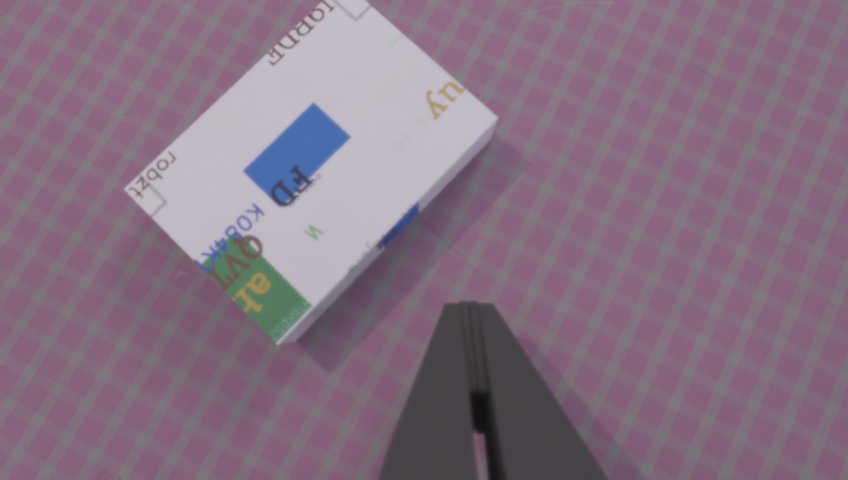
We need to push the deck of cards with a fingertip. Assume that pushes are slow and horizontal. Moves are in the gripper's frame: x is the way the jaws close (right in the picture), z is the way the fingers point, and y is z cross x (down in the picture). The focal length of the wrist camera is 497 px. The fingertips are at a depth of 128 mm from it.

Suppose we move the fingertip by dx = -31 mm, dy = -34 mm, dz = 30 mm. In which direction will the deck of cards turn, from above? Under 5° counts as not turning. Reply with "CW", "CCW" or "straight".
CCW

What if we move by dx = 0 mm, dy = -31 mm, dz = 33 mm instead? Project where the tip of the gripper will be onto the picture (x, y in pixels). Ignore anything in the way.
(463, 156)
